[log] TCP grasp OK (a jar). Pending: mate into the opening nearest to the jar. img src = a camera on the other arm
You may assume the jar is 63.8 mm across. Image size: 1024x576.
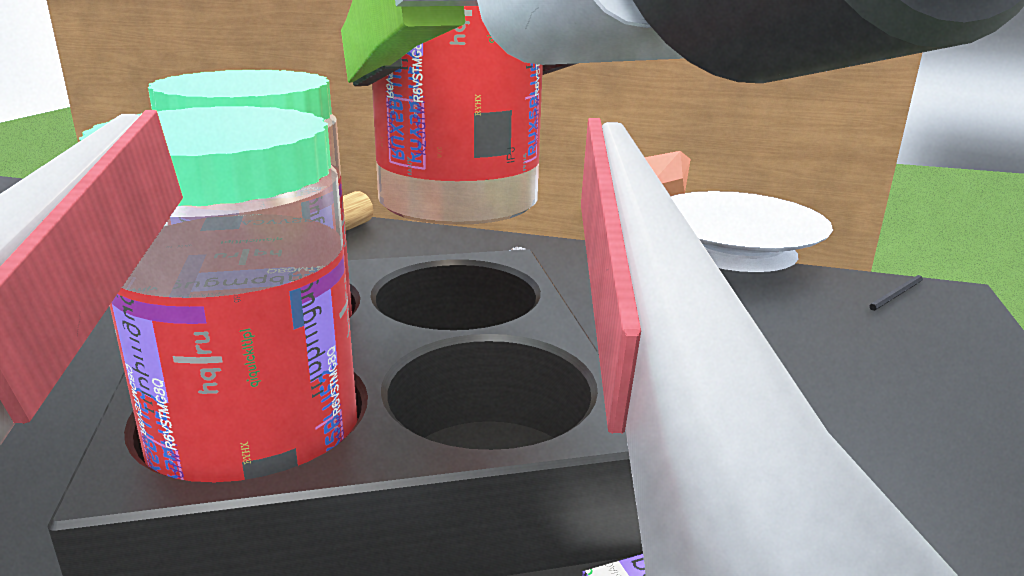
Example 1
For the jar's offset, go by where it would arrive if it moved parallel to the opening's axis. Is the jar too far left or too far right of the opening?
right
